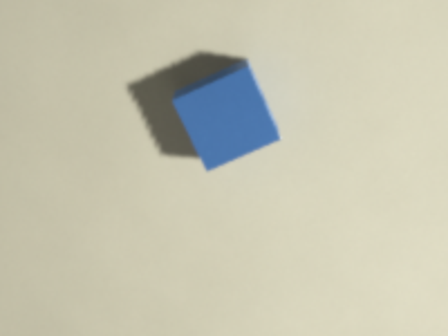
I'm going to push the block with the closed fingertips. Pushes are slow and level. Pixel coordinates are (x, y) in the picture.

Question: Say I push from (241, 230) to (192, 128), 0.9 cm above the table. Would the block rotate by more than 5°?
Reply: Yes
